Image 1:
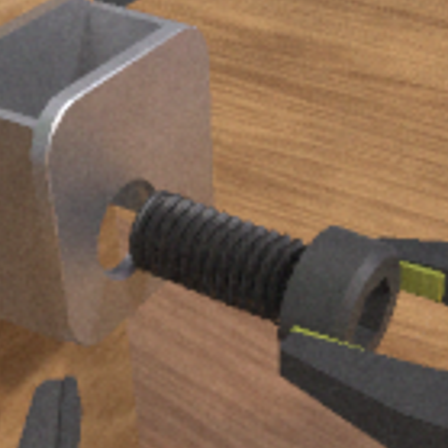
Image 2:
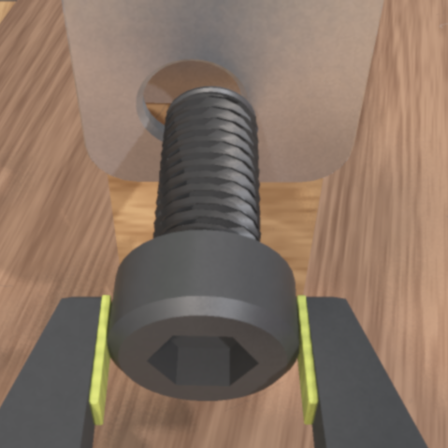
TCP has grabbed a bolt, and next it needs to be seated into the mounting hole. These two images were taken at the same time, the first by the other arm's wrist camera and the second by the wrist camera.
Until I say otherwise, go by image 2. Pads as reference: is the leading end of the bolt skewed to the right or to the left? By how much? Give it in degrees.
2 deg right

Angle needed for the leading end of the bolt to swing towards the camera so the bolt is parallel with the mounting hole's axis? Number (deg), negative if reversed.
-2

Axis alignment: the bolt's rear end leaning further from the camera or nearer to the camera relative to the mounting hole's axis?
further

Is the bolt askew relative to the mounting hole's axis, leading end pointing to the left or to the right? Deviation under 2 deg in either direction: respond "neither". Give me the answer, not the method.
neither

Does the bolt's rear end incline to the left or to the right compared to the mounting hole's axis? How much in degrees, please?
2 deg left

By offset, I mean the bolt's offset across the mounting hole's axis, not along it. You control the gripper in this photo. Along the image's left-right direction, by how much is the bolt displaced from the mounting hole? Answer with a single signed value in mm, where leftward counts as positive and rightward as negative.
-4.0 mm

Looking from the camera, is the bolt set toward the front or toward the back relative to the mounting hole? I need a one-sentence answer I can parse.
It is set toward the back.

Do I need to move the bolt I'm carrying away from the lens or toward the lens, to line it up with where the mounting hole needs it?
I need to move it toward the lens.
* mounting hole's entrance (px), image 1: (129, 230)
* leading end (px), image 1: (152, 229)
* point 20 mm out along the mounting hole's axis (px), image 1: (203, 255)
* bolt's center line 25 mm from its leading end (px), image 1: (243, 265)
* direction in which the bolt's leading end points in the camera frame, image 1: [-0.87, -0.37, 0.32]
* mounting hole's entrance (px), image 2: (192, 106)
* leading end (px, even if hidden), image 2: (211, 120)
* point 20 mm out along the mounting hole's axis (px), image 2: (191, 171)
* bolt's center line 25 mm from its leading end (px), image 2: (208, 208)
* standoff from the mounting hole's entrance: 3.4 mm
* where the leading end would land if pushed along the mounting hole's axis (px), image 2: (211, 110)
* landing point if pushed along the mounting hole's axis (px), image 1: (139, 225)
